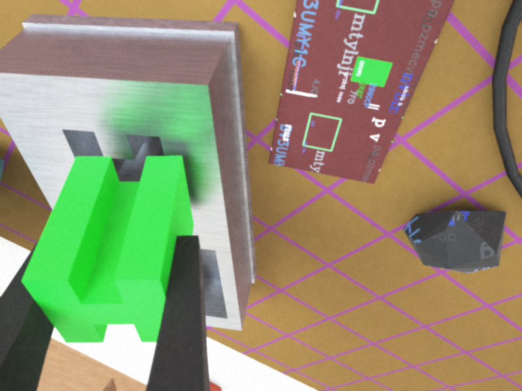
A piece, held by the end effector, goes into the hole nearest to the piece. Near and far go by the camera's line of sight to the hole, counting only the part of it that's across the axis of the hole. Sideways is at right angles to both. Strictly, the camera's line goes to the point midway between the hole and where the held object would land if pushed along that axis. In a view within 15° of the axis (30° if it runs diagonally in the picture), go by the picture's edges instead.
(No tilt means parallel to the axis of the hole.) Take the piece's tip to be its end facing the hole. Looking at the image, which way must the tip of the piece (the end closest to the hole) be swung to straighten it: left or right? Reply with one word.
right
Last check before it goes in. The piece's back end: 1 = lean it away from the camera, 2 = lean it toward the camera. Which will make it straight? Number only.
1
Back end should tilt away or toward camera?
away
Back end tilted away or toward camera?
toward
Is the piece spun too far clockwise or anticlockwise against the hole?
clockwise
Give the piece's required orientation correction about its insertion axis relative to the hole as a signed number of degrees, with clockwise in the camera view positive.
-2°
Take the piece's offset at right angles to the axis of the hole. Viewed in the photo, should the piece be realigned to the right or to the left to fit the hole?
Left
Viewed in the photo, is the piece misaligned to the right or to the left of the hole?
Right
